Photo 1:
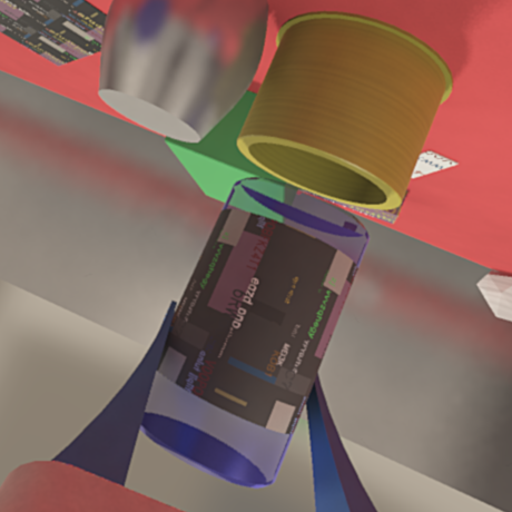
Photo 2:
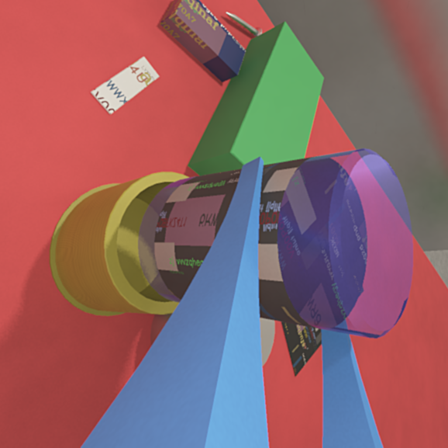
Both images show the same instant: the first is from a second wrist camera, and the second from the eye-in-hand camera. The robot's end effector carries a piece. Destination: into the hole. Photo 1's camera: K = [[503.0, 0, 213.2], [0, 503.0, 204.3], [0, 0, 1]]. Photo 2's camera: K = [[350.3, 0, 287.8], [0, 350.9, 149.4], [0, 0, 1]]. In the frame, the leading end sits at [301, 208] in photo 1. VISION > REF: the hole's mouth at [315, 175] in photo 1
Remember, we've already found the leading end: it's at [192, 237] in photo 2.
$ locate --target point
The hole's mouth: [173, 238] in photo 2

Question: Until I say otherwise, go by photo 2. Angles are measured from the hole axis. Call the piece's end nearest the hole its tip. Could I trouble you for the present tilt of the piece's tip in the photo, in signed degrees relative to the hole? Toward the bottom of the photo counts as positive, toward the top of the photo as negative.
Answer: -5°

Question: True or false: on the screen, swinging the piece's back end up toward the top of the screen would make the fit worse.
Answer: False

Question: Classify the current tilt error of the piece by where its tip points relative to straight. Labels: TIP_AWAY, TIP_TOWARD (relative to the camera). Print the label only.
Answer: TIP_AWAY

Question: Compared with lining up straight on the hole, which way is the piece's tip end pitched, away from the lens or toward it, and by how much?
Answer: Away from the lens, 2°

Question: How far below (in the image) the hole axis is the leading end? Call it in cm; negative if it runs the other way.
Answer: 0.05
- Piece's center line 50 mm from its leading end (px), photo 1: [245, 339]
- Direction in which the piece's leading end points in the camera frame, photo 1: [0.41, -0.89, 0.19]
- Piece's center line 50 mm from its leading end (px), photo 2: [281, 237]
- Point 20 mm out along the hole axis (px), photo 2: [202, 234]
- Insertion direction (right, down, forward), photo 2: [-0.80, 0.22, 0.55]
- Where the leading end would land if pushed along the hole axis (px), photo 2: [173, 240]
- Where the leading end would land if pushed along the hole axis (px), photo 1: [315, 174]

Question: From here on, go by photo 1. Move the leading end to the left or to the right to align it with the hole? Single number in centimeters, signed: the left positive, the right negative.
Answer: -0.01
